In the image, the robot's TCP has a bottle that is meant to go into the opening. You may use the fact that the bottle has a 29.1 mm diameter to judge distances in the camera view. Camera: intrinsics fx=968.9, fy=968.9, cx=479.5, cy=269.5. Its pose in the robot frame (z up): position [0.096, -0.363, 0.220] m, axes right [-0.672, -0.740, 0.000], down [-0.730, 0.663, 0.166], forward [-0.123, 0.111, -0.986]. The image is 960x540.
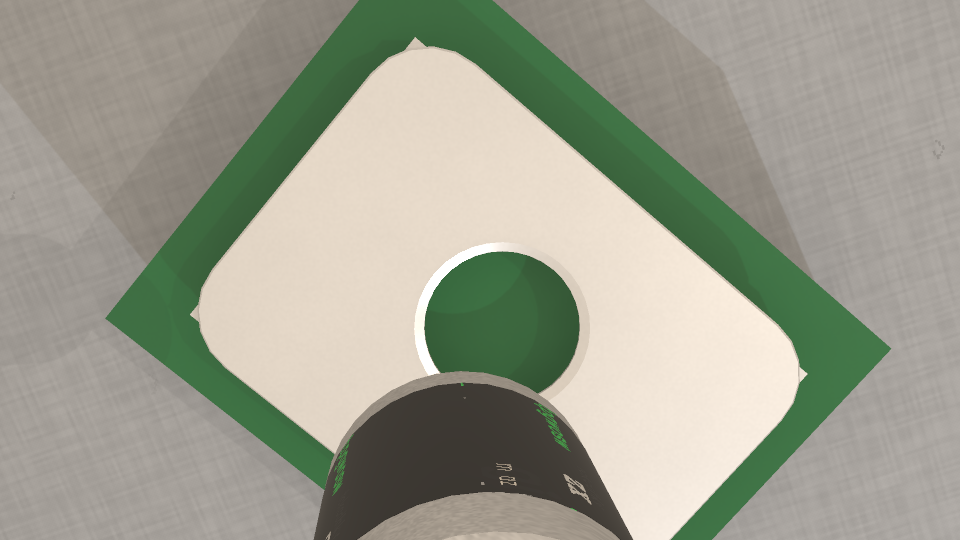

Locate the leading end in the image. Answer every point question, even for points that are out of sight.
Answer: [459, 494]
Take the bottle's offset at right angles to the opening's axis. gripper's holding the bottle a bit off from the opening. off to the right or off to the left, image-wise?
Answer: to the left
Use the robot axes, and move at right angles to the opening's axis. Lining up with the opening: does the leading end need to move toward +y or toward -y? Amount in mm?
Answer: -y, 5 mm
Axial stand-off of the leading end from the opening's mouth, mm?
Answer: Unclear when looking along the axis: roughly 75 to 95 mm. A look from the side would help.
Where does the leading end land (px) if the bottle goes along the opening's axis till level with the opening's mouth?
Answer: [468, 326]
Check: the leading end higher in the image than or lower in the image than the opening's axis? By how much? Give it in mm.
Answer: Higher, 1 mm
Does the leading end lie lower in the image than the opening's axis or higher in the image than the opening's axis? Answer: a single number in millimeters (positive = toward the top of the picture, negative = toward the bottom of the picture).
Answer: 1
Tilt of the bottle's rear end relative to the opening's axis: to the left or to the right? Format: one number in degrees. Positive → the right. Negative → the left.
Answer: 4.4
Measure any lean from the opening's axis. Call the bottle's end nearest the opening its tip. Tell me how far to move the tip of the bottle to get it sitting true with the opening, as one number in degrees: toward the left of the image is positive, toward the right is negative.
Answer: -4.4°
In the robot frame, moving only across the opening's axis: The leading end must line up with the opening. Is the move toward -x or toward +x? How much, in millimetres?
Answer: -x, 5 mm
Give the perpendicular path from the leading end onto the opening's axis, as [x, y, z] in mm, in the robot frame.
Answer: [-4.8, -4.5, 0.0]
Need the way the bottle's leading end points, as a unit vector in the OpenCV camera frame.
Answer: [-0.08, -0.16, 0.98]
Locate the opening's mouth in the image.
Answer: [502, 329]
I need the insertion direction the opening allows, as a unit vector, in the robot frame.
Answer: [0.00, 0.00, -1.00]
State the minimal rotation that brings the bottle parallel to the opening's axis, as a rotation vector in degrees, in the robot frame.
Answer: [-3, 3, 0]
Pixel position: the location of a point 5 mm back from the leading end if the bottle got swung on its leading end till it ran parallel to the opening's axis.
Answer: [458, 513]
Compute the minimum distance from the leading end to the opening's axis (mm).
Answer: 7 mm
